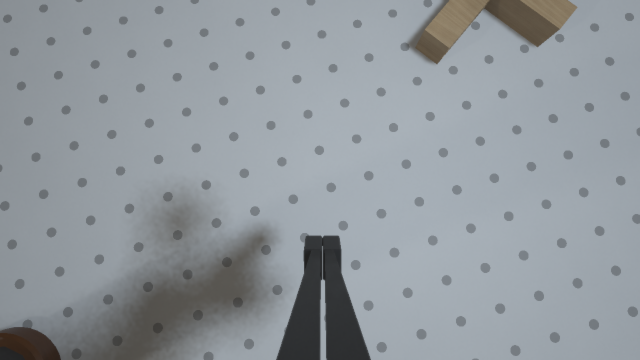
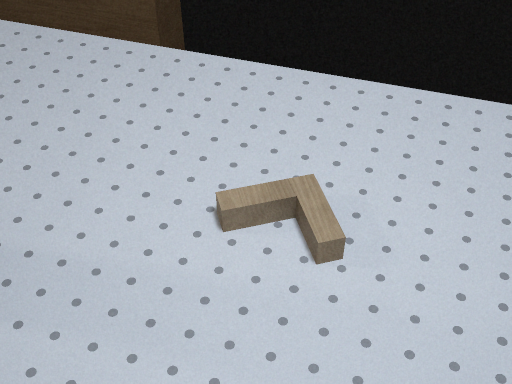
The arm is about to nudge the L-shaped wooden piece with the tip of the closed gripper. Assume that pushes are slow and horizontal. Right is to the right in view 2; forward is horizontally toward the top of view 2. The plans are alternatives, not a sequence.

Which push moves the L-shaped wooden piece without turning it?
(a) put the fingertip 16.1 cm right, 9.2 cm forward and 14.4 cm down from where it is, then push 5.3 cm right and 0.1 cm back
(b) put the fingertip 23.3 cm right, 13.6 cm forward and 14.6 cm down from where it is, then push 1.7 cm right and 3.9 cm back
(a)

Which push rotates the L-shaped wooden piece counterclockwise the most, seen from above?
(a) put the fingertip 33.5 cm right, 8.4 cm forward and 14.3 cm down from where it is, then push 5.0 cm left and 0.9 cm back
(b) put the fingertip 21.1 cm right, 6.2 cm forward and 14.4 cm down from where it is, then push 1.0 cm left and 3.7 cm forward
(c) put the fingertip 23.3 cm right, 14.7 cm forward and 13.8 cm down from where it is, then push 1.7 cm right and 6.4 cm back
(c)

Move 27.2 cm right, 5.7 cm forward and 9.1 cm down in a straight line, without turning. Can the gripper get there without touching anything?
Yes

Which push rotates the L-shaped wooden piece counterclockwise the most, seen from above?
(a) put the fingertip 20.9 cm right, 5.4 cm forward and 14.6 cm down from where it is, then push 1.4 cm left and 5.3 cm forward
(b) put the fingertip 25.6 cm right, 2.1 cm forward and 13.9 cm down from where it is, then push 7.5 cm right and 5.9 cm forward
(b)
